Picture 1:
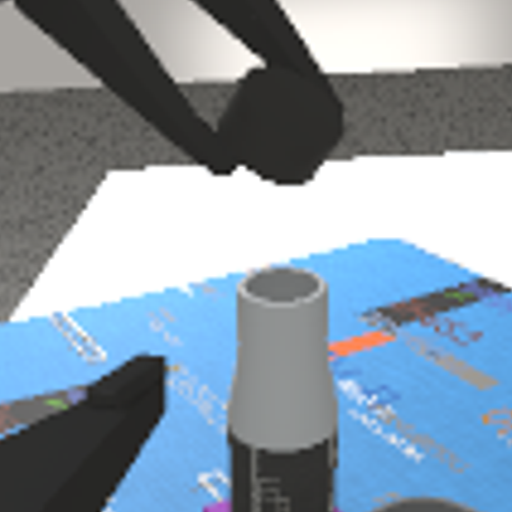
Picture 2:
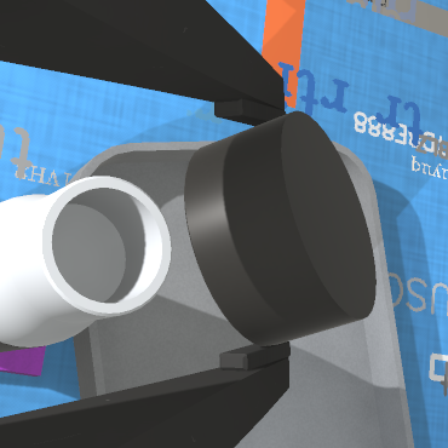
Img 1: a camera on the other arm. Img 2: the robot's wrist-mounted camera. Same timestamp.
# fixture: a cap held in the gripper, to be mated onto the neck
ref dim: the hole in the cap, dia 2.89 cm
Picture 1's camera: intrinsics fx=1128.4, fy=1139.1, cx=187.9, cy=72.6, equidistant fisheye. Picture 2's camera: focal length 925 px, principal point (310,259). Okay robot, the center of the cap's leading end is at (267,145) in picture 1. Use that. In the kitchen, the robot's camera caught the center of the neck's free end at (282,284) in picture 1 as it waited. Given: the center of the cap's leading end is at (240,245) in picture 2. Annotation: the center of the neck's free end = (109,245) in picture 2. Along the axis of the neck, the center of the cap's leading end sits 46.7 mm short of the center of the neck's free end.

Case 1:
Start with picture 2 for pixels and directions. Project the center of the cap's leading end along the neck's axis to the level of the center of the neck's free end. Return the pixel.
(120,277)
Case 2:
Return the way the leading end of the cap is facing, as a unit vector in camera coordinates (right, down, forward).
[-0.89, 0.29, 0.34]
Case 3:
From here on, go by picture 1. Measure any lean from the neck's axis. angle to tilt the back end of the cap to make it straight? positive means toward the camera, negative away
-20°
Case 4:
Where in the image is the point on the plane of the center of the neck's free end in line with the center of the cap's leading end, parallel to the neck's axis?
(269,293)
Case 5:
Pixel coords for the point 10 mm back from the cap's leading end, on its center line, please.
(284,120)
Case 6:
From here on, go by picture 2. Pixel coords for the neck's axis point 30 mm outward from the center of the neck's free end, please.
(178,221)
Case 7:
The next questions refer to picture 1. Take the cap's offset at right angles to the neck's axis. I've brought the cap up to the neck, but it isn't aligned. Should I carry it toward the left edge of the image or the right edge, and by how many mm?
The right edge, 4 mm
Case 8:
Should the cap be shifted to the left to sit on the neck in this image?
No
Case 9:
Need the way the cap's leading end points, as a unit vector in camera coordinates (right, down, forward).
[-0.43, 0.72, 0.54]
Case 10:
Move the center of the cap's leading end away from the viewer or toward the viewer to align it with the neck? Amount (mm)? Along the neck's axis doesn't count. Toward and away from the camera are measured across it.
6 mm away
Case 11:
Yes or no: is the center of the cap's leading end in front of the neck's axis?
Yes
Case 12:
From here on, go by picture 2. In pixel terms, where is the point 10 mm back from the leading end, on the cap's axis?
(298,226)
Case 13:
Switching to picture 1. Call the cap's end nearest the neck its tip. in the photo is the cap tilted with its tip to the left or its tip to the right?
left
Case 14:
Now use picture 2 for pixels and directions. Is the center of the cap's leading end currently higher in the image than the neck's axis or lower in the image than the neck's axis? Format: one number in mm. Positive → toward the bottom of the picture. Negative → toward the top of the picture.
+7
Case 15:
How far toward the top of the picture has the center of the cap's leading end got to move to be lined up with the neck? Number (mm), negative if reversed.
+7
